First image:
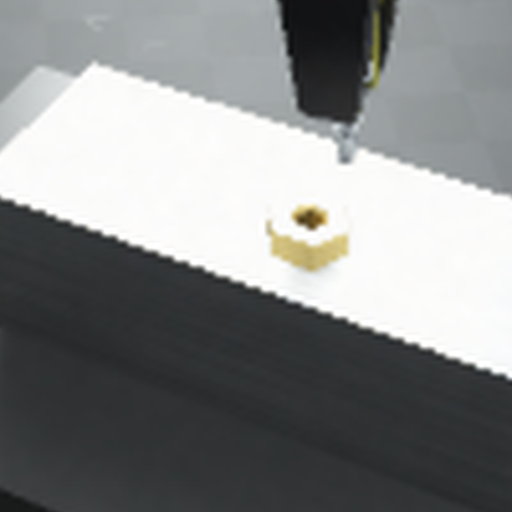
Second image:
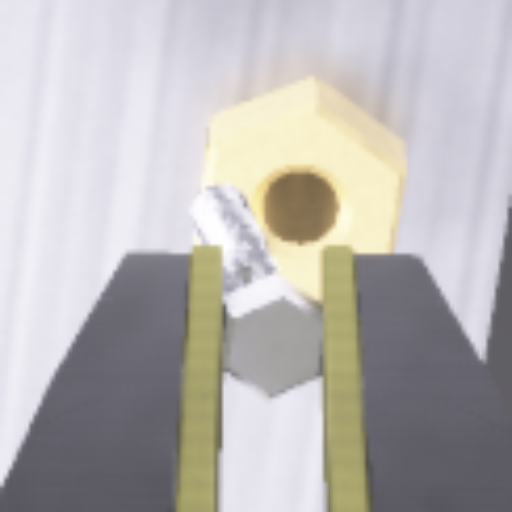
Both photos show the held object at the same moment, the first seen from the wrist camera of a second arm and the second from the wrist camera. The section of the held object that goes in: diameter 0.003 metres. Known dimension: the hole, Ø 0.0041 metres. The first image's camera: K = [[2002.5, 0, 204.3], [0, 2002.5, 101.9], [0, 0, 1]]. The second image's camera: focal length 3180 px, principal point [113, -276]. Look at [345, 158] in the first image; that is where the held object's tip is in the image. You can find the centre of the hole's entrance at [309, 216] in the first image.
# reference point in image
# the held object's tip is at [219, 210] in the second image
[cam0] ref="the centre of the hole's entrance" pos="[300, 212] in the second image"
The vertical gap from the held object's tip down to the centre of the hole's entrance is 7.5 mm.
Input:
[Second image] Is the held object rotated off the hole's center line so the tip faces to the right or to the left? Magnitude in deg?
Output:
9.2 degrees left
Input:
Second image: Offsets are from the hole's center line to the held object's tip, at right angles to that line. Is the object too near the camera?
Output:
Yes
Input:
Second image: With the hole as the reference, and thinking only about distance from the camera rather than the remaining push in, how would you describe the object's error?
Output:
Closer to the camera than the target
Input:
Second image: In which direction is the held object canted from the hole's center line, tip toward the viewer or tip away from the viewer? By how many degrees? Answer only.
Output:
2.2 degrees away
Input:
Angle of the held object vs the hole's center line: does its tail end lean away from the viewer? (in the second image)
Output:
no
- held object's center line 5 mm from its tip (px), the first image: [347, 131]
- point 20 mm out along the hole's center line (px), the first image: [317, 91]
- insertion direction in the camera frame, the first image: [-0.02, 0.81, 0.58]
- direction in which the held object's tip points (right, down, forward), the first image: [0.00, 0.71, 0.71]
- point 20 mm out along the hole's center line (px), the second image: [304, 378]
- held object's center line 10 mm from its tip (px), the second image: [250, 283]
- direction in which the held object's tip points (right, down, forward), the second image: [-0.11, -0.20, 0.97]
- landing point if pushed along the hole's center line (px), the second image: [221, 155]
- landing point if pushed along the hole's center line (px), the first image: [342, 203]
